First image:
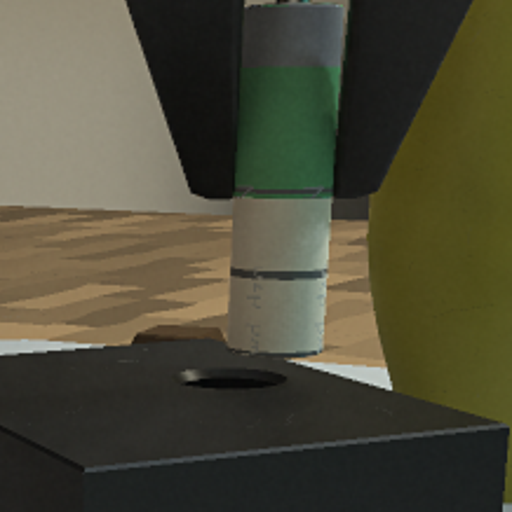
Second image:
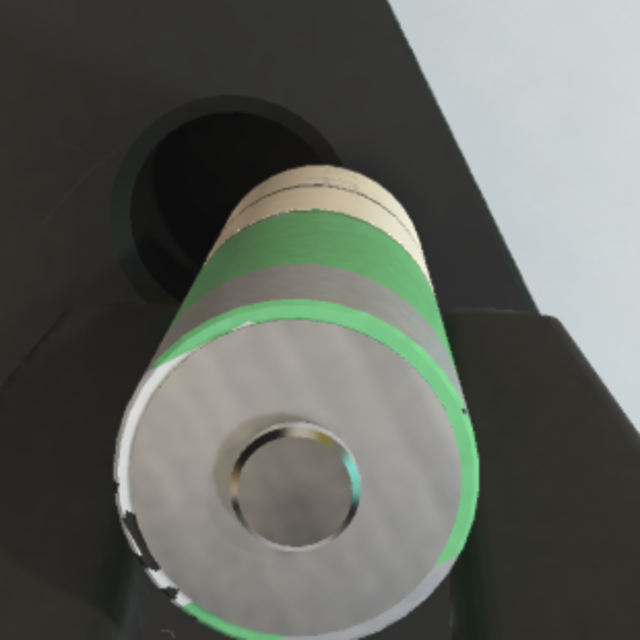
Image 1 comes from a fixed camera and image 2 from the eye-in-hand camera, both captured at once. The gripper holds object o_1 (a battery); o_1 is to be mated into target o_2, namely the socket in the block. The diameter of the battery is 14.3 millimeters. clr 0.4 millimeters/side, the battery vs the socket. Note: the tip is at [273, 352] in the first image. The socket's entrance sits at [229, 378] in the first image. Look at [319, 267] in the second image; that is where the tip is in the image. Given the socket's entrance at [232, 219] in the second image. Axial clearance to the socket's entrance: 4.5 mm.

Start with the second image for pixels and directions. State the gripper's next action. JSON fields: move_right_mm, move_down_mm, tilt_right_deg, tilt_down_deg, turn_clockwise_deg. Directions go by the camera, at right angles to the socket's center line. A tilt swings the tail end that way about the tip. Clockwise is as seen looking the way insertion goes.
{"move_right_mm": -6.4, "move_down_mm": -2.6, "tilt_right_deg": -1, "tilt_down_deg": 1, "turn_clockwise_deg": 0}
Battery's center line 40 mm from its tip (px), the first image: [289, 78]
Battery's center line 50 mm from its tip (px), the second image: [296, 481]
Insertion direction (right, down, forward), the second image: [0.01, -0.26, 0.97]
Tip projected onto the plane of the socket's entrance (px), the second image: [321, 255]
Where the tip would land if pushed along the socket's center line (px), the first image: [272, 381]

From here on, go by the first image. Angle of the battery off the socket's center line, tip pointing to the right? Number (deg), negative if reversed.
-0.7

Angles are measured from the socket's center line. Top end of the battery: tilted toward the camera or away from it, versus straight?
Away
